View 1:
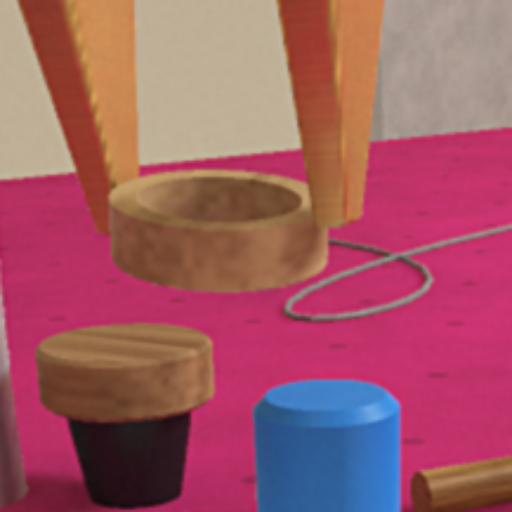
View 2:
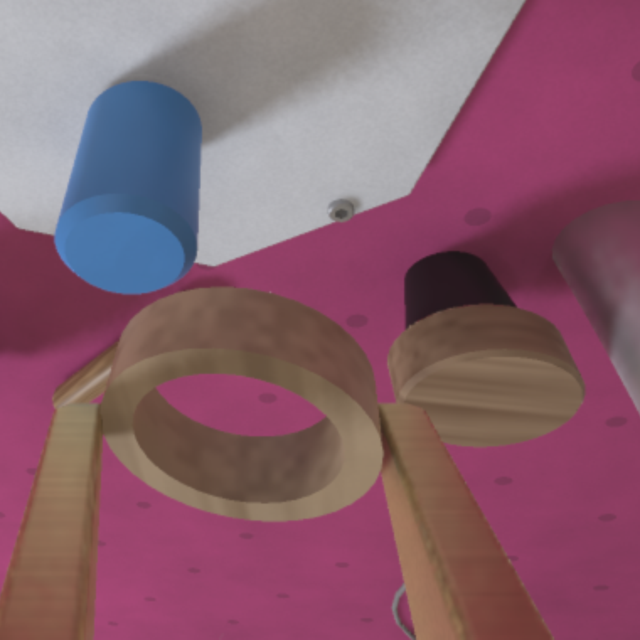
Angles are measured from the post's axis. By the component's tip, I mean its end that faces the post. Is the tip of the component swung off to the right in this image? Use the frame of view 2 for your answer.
Yes.
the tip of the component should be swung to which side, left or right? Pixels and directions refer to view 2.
left
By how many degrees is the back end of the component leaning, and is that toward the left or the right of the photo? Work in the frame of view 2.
6°, toward the left.
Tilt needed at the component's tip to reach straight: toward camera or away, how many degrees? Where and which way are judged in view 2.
Toward, 5°
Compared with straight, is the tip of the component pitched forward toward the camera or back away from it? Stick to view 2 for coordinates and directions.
The tip is pitched back away from the camera.
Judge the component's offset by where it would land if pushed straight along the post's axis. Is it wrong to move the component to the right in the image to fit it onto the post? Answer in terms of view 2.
Yes
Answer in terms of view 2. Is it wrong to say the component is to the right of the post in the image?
No
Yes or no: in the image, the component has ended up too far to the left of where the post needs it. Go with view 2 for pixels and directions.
No
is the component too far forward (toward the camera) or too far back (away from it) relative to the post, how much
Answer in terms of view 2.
too far forward, 1.0 mm
